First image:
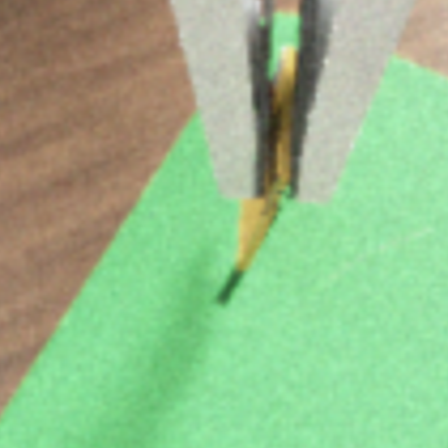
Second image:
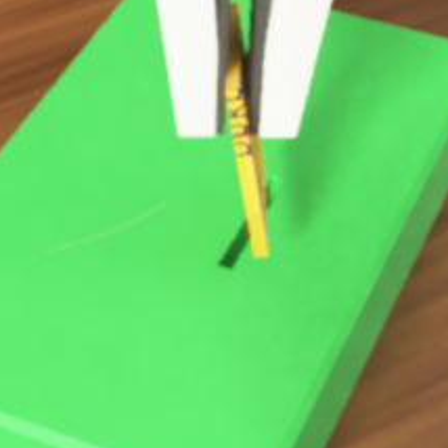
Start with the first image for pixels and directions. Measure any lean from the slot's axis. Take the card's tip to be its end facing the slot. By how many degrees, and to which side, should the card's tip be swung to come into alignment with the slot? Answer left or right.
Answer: 10 degrees, right
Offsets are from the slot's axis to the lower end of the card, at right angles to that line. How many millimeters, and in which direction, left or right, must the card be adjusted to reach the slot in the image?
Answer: 0.8 mm, right
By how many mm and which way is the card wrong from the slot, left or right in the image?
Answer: 0.8 mm left
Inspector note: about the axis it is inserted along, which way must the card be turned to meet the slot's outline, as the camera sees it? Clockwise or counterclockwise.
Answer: clockwise
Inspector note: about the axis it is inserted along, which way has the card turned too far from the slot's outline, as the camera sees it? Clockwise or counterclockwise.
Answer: counterclockwise
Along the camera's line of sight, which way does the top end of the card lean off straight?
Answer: Toward the camera
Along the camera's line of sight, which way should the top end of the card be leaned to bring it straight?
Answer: Away from the camera
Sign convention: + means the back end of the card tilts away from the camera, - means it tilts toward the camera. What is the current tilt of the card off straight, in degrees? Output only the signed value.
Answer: -3
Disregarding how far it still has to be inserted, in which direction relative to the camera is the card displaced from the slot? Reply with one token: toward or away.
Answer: away
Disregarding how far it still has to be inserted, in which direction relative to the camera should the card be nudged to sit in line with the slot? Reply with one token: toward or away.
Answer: toward
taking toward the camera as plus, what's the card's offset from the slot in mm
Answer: -4.6 mm
